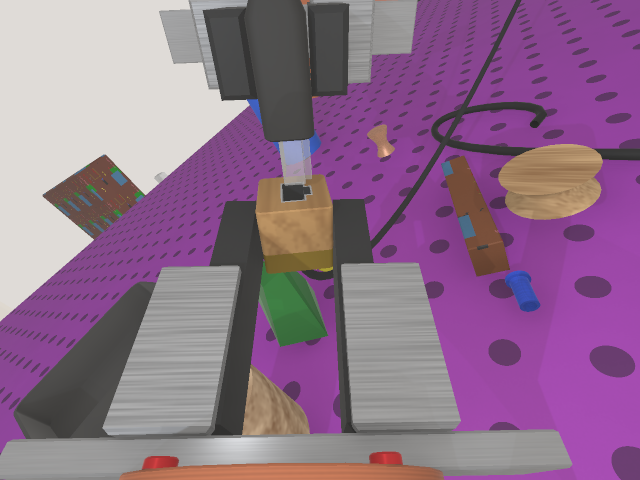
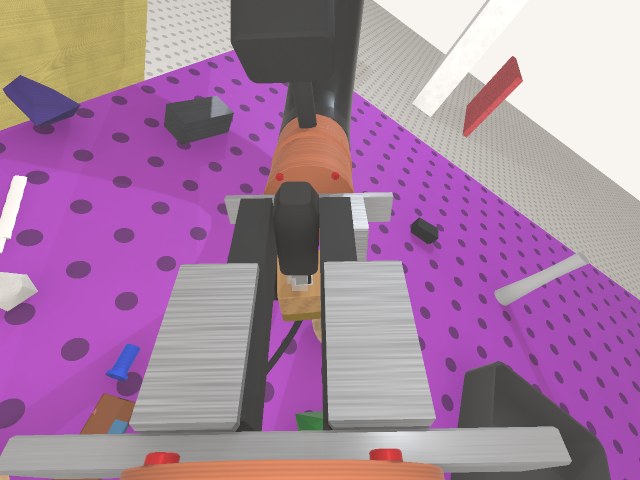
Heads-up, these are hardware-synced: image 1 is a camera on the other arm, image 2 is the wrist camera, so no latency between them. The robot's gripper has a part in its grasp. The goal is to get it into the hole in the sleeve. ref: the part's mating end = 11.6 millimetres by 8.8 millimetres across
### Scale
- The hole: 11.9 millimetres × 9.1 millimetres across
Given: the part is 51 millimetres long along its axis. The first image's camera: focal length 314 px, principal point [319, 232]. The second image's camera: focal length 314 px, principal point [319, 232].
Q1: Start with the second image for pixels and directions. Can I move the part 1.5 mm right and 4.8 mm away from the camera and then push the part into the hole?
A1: No. Twist the part 4° counterclockwise, as seen from its tail end. Then make that move, and slide it straight in.
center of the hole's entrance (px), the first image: [292, 191]
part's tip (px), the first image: [295, 177]
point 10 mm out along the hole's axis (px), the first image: [290, 162]
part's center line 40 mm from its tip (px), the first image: [278, 36]
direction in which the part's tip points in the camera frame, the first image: [0.06, 0.80, 0.59]
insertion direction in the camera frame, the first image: [0.04, 0.81, 0.58]
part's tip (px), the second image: [300, 279]
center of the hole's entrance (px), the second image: [303, 272]
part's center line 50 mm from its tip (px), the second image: [295, 194]
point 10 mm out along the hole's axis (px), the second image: [301, 260]
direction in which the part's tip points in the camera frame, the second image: [-0.02, 0.64, 0.77]
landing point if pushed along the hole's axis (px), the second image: [300, 282]
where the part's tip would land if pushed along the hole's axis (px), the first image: [296, 184]
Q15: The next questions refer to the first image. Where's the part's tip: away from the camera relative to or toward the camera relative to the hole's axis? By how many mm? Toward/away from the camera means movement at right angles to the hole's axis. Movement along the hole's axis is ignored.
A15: away, 4.8 mm
